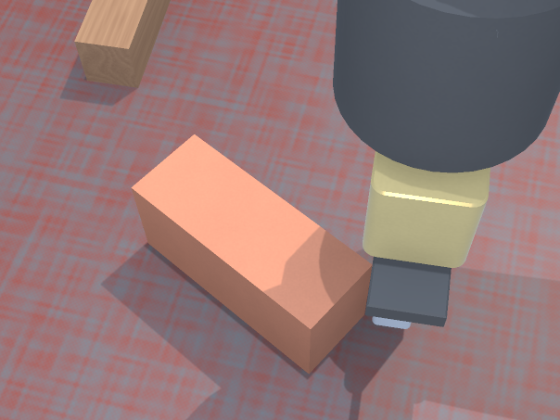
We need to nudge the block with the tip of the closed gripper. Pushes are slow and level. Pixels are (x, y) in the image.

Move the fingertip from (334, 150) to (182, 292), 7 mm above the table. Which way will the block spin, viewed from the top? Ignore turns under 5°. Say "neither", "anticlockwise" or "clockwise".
anticlockwise
